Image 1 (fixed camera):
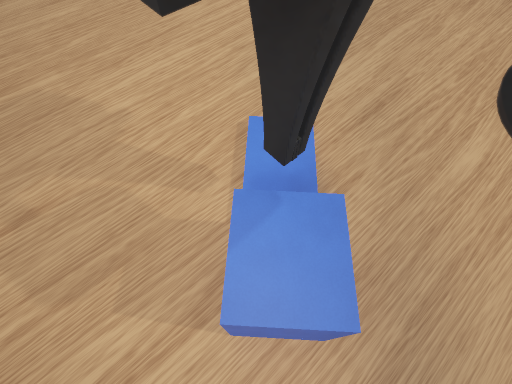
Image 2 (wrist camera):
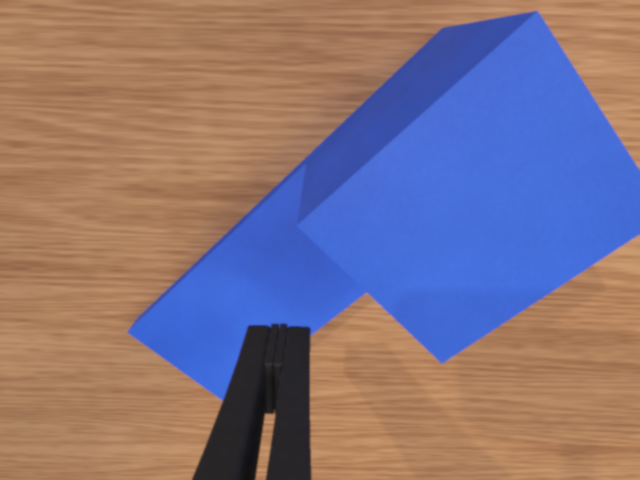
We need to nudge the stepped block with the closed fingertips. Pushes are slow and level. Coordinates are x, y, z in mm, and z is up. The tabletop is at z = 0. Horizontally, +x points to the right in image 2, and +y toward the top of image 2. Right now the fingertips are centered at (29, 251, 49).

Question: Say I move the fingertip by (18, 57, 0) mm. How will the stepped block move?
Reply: It slides, and turns clockwise by about 25° (seen from above).

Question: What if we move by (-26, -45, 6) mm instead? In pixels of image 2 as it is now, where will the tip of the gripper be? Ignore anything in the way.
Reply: (202, 468)
